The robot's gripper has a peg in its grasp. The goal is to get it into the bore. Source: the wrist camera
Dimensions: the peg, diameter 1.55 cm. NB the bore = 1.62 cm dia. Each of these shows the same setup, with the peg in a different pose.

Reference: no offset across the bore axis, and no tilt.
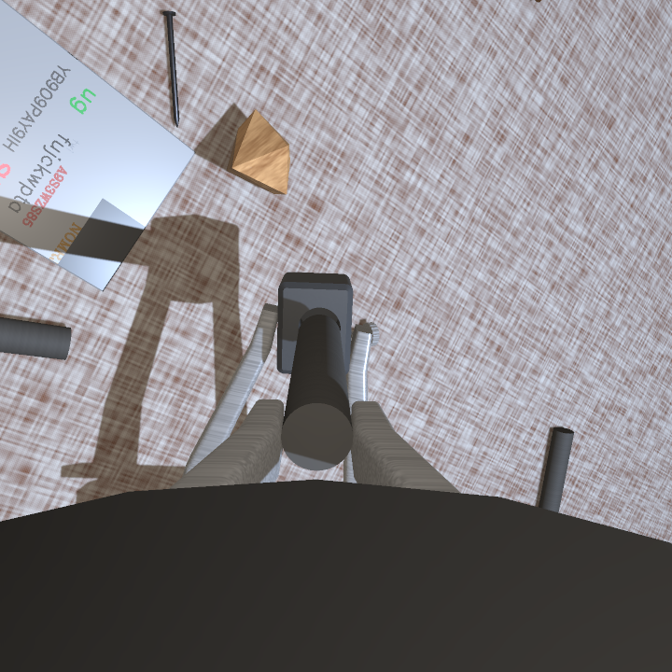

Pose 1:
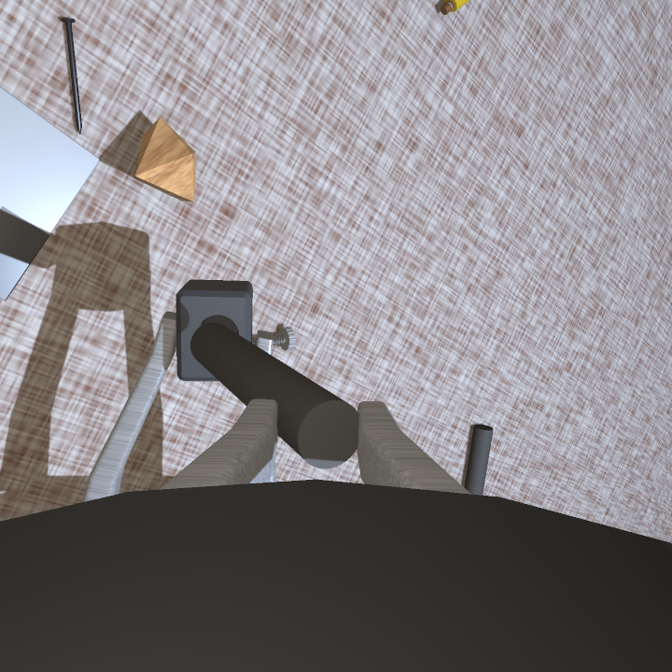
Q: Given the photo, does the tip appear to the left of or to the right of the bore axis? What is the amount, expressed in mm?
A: left, 0.1 mm

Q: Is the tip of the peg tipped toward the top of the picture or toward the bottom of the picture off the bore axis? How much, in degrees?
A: down, 1 degree

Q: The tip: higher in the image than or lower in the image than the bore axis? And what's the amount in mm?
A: higher, 2.1 mm
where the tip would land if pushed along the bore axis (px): (217, 329)

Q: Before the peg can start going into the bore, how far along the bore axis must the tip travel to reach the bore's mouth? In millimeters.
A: Hard to tell from nearly end-on: about 11 to 37 mm. A side view would help.

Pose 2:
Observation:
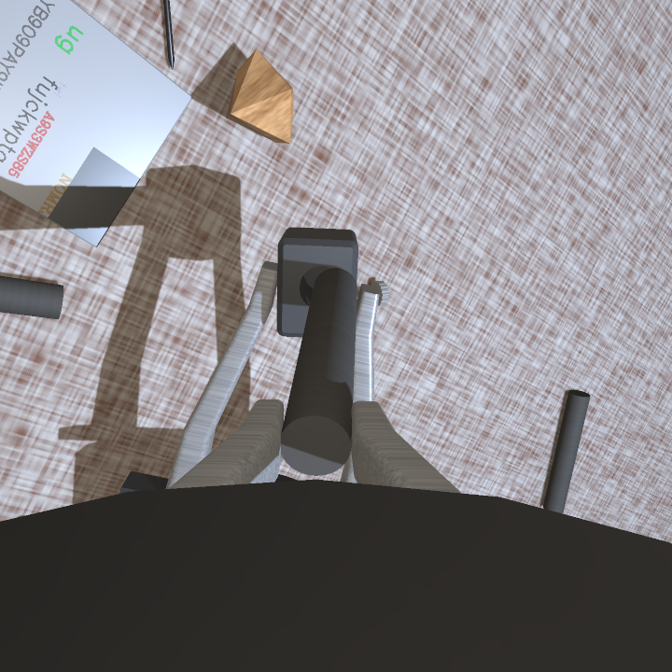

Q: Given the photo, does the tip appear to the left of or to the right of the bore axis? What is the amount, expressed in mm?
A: right, 4.8 mm

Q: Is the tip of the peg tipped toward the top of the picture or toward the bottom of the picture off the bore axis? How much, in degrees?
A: up, 8 degrees

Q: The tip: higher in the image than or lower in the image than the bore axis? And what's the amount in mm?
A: higher, 0.1 mm
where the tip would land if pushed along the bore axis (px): (335, 288)

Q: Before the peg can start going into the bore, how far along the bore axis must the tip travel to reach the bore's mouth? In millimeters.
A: Hard to tell from nearly end-on: about 0 to 13 mm. A side view would help.

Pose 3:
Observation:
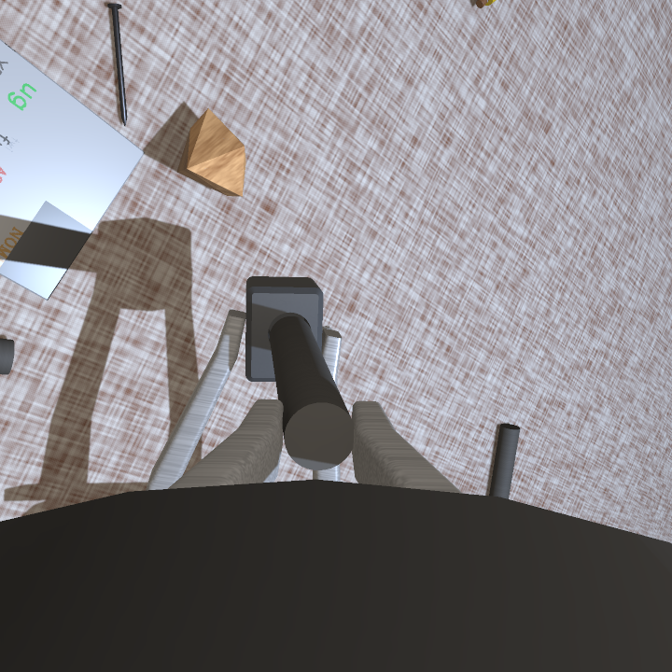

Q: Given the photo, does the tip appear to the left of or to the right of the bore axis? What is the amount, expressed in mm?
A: right, 0.1 mm

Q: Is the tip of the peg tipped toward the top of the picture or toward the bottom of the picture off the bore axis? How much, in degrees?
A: 0 degrees

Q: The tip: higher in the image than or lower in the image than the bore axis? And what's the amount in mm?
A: 0.0 mm
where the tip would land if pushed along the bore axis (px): (289, 333)

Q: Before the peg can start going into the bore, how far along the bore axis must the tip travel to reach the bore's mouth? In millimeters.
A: Hard to tell from nearly end-on: about 0 to 18 mm. A side view would help.

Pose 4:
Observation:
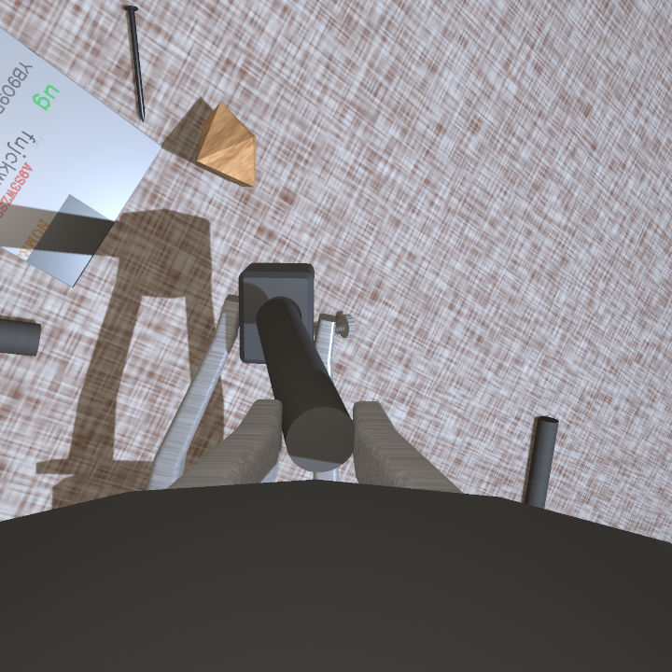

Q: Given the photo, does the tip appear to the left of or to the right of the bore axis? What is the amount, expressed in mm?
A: left, 0.1 mm

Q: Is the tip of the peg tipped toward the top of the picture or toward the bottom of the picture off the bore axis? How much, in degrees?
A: up, 4 degrees

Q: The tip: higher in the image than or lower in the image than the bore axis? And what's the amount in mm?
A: higher, 2.1 mm
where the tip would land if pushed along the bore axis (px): (280, 311)

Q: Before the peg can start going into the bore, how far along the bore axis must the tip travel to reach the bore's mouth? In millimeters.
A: Hard to tell from nearly end-on: about 3 to 28 mm. A side view would help.

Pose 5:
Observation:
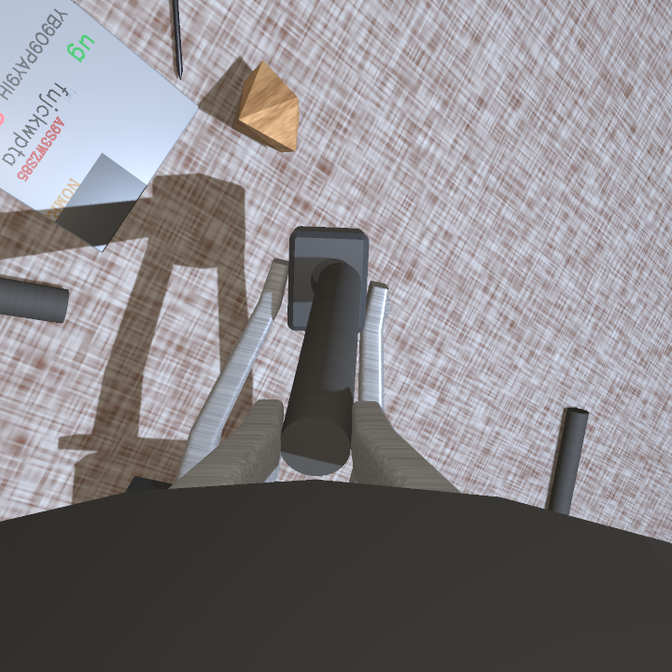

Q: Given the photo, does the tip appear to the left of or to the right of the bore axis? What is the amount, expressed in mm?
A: right, 2.1 mm

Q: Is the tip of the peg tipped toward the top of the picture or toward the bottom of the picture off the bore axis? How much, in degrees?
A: up, 13 degrees

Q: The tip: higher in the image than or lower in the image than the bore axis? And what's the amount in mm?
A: lower, 0.4 mm
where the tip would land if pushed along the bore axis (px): (339, 282)

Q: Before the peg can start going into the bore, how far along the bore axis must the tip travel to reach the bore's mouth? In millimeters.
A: Hard to tell from nearly end-on: about 0 to 16 mm. A side view would help.

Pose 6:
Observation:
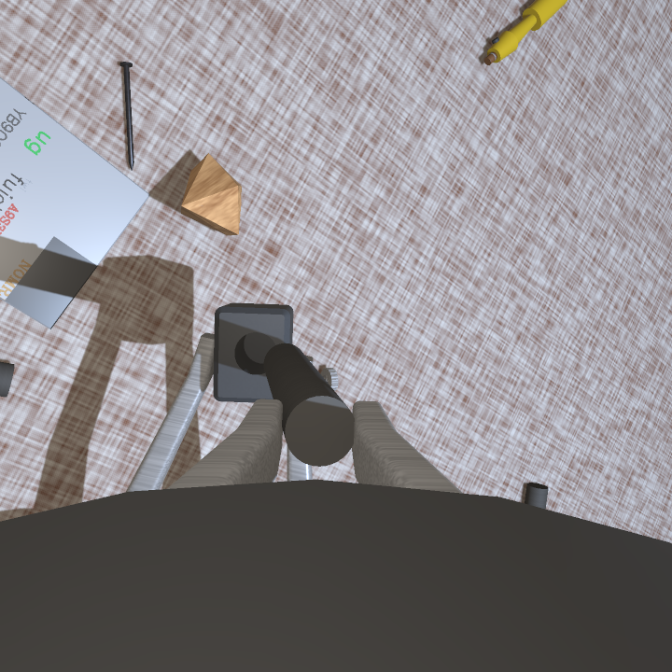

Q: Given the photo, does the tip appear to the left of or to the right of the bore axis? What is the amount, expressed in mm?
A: right, 11.2 mm

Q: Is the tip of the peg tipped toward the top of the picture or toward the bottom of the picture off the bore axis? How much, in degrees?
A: 0 degrees

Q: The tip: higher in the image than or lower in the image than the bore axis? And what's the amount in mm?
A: lower, 2.9 mm
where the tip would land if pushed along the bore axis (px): (286, 361)

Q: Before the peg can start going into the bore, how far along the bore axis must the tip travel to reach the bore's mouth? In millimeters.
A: Hard to tell from nearly end-on: about 0 to 21 mm. A side view would help.

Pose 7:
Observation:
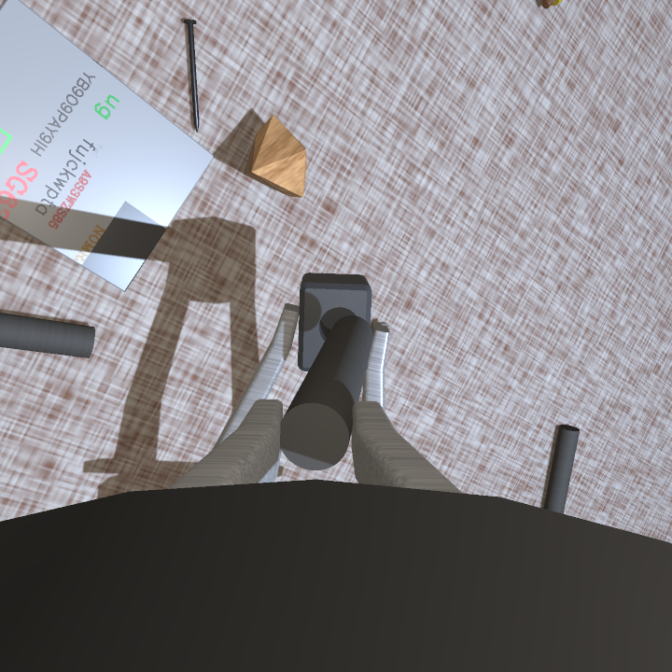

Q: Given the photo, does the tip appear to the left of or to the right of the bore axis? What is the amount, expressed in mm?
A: right, 4.0 mm

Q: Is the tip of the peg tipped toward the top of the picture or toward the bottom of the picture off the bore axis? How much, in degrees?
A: 0 degrees

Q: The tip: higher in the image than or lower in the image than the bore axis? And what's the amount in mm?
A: higher, 1.2 mm
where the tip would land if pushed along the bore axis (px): (349, 324)

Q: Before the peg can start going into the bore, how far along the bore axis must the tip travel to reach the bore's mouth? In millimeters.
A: Hard to tell from nearly end-on: about 8 to 34 mm. A side view would help.
